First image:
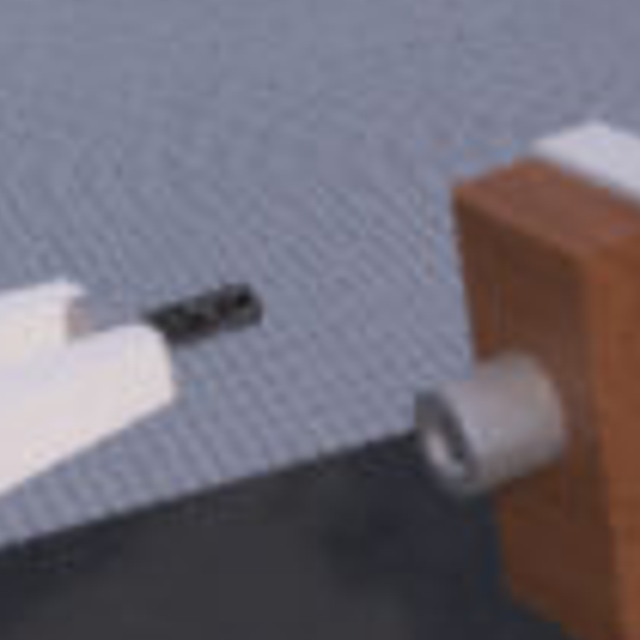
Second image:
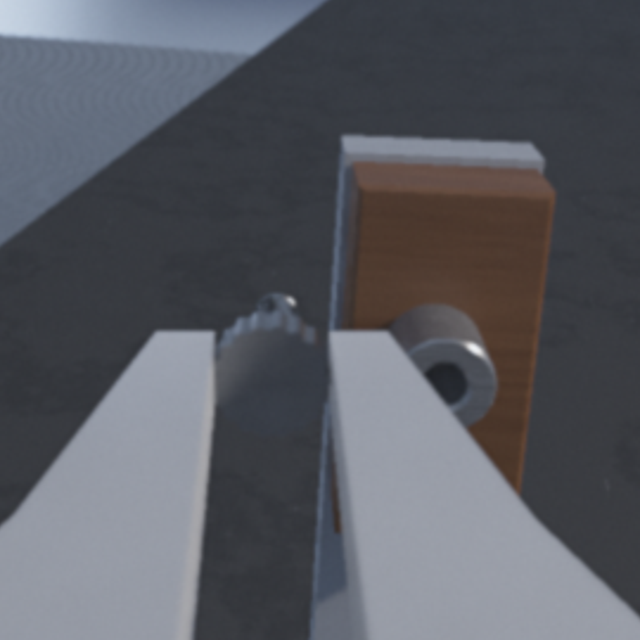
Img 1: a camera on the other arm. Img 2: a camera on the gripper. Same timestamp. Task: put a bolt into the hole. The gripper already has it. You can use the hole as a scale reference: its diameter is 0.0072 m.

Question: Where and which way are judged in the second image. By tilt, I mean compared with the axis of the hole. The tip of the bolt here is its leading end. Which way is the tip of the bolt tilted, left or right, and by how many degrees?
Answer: Right, 2 degrees

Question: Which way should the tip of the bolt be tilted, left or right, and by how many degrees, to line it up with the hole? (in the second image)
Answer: Left, 2 degrees

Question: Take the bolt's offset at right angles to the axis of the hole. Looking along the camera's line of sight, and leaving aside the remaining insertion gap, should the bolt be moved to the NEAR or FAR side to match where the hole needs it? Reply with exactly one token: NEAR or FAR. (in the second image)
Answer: FAR

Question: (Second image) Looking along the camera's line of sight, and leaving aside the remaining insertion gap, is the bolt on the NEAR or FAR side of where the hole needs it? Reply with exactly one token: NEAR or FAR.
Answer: NEAR

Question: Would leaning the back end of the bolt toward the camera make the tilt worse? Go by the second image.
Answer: Yes
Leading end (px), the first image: (251, 301)
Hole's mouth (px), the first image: (444, 443)
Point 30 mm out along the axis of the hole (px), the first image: (235, 531)
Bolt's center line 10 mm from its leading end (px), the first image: (180, 324)
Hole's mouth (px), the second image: (444, 387)
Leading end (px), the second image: (276, 313)
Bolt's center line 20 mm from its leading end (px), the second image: (271, 373)
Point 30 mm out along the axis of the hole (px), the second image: (478, 499)
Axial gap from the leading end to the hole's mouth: 1.04 cm
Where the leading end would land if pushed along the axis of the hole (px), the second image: (275, 284)
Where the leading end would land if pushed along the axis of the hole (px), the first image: (321, 276)
